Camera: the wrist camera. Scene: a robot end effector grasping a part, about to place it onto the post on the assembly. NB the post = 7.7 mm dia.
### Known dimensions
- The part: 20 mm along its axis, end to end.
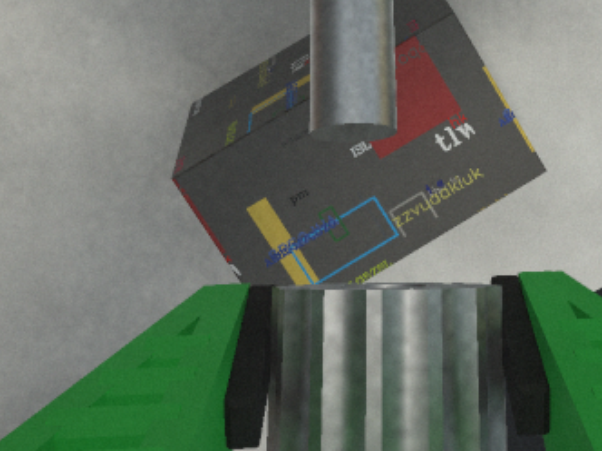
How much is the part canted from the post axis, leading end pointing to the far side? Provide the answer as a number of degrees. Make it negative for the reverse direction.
-6
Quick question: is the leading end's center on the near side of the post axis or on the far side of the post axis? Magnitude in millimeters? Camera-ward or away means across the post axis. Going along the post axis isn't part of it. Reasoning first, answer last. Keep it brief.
Leading end at (387, 285), post at (353, 133)
Gap along the axis ≈ 12.6 mm
Pushed straight on, it lands at (383, 134)
Its miss has a component of 2.4 px to the far side
Scale that way ≈ 2.51 px/mm
Offset = 2.4 / 2.51 = 1.0 mm
Final answer: 1.0 mm to the far side
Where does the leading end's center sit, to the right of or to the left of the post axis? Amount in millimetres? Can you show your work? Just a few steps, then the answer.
Leading end at (387, 285), post at (353, 133)
Gap along the axis ≈ 12.6 mm
Pushed straight on, it lands at (383, 134)
Its miss has a component of 29.5 px right
Scale that way ≈ 11.43 px/mm
Offset = 29.5 / 11.43 = 2.6 mm
Final answer: 2.6 mm right
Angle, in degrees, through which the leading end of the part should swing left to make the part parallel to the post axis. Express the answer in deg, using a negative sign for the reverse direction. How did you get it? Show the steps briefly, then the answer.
Leading end at (387, 285)
10 mm back along its center line: (387, 419)
If it were straight, that would be at (391, 420)
The difference has a component of 3.7 px left
At about 12.62 px/mm, that's 3.7 / 12.62 = 0.3 mm
Its back end leans asin(0.3 / 10) = 2° that way, so its leading end points right
Final answer: 2
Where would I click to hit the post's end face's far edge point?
(354, 142)
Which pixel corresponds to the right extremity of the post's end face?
(397, 131)
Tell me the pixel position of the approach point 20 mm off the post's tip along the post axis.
(357, 386)
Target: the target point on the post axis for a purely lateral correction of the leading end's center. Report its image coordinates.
(356, 286)
